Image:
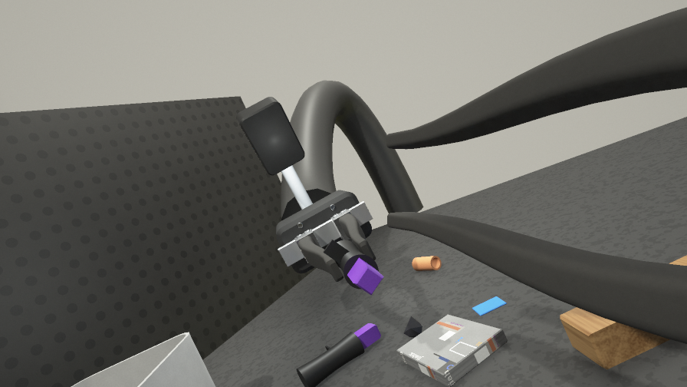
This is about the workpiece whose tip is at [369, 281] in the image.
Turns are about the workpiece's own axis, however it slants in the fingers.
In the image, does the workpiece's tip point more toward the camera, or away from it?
toward

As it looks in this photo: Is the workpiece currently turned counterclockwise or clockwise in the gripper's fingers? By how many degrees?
counterclockwise, 26°

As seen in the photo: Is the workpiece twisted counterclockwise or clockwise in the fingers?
counterclockwise

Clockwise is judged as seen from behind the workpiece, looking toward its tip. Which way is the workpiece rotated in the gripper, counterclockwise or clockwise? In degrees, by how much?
clockwise, 26°

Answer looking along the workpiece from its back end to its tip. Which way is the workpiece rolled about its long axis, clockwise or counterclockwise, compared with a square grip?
clockwise
